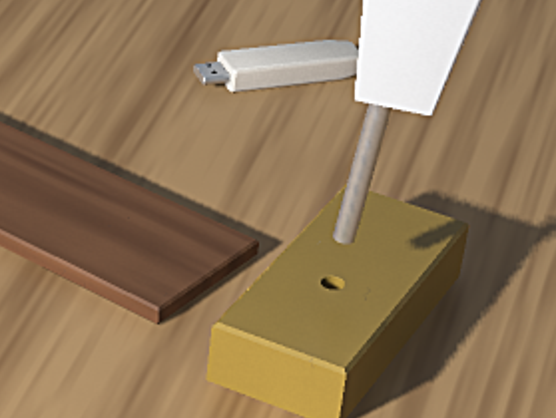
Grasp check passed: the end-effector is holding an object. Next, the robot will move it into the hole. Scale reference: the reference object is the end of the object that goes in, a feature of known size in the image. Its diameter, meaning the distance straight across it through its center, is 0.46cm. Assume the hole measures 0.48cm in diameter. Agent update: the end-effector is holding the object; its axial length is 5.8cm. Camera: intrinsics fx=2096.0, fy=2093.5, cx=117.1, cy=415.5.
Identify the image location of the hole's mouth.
(332, 282)
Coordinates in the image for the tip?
(343, 238)
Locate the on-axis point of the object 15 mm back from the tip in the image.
(360, 176)
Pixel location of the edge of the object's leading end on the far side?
(344, 233)
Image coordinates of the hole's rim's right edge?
(344, 284)
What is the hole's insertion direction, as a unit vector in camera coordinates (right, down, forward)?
[-0.06, 0.79, 0.61]
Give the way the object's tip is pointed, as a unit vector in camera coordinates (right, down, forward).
[-0.16, 0.78, 0.60]
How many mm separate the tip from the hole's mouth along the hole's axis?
11.0 mm
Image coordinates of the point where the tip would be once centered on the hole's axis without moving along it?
(339, 238)
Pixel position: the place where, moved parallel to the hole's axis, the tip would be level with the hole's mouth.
(336, 283)
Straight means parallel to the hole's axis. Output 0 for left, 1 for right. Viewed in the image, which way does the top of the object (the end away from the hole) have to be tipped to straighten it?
0
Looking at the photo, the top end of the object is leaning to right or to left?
right
